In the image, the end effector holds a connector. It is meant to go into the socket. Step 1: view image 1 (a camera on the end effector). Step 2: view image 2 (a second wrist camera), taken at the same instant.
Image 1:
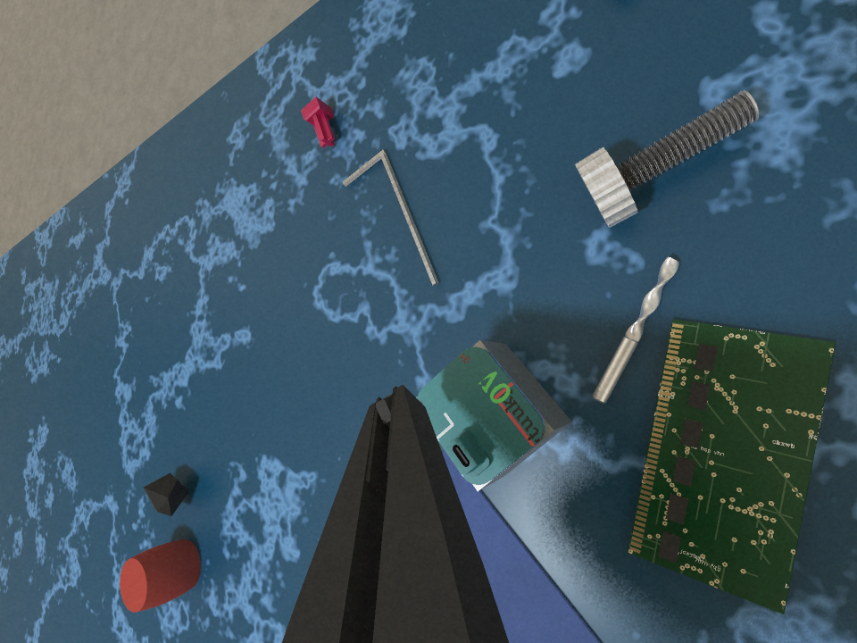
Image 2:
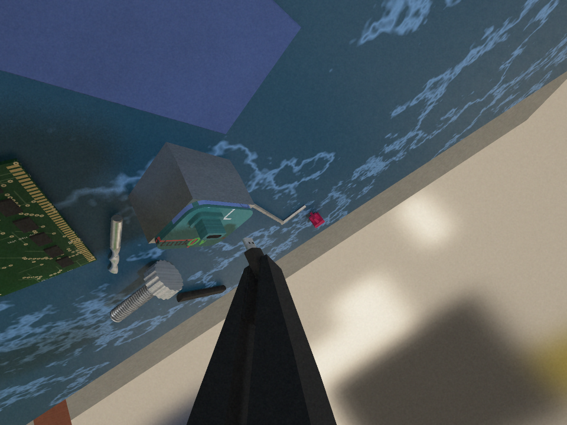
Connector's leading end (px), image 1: [422, 410]
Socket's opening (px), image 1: [460, 455]
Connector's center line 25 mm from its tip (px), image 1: [388, 411]
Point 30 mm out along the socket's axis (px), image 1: [423, 467]
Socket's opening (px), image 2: [214, 236]
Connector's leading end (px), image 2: [246, 238]
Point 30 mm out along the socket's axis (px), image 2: [240, 296]
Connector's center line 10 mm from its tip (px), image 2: [254, 255]
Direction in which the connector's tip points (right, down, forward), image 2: [-0.46, -0.83, 0.32]
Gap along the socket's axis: 3 mm
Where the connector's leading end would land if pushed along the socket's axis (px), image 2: [244, 234]
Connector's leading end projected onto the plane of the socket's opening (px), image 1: [425, 410]
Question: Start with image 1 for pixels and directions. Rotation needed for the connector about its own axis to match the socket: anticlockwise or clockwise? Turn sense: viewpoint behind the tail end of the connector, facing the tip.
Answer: Anticlockwise
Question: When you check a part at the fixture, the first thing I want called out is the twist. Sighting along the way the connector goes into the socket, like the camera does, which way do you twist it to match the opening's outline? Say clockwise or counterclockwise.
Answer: counterclockwise
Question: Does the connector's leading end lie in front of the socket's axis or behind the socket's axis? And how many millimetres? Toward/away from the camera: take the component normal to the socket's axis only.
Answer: Behind, 11 mm
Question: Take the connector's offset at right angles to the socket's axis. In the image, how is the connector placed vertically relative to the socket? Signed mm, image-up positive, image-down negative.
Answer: +18 mm
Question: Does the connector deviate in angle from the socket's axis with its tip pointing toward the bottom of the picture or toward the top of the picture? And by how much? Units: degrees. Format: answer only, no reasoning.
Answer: Down, 1°
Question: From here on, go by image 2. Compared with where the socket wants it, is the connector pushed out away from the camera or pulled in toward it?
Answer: Pushed out
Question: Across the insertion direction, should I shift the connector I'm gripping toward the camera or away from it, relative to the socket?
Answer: I should shift it toward the camera.
